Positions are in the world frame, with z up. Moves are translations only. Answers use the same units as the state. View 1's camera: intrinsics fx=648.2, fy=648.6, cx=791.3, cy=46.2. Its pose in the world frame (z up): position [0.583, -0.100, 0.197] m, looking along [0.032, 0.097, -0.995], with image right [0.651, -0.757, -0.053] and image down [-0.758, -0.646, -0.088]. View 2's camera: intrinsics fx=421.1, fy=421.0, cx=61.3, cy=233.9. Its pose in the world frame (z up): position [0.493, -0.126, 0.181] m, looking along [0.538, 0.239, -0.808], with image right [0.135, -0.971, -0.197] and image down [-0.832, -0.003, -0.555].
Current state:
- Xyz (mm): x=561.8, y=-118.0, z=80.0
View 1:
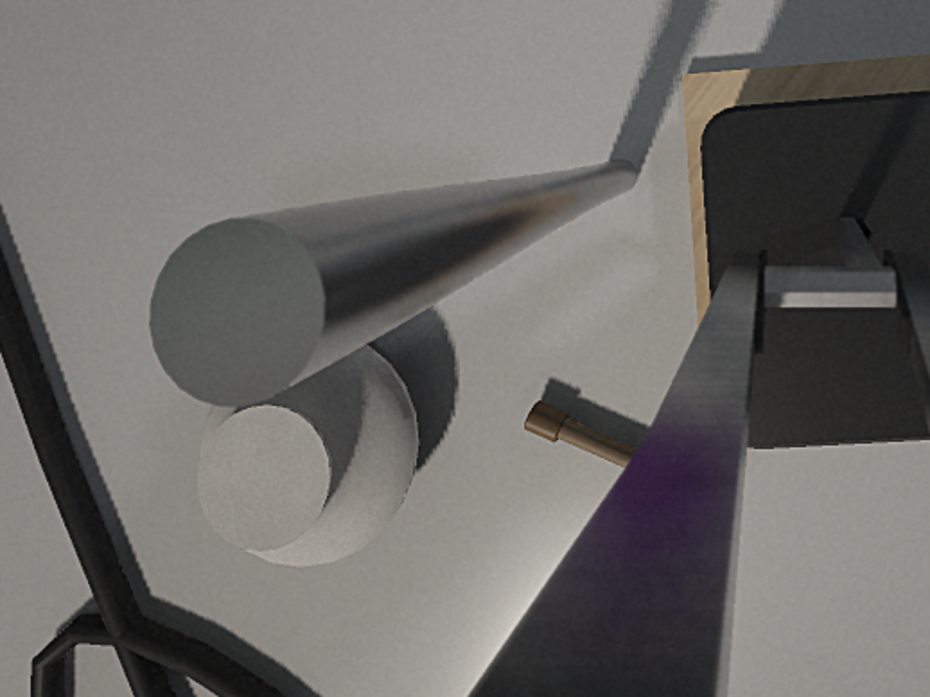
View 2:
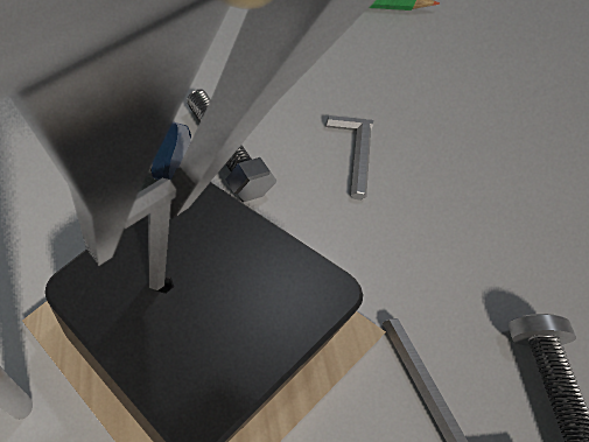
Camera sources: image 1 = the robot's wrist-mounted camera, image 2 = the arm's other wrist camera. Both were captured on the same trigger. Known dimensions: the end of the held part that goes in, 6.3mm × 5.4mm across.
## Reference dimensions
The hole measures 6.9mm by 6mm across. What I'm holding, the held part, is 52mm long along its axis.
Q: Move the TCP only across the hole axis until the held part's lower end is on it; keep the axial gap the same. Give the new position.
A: x=562.3, y=-120.5, z=80.0
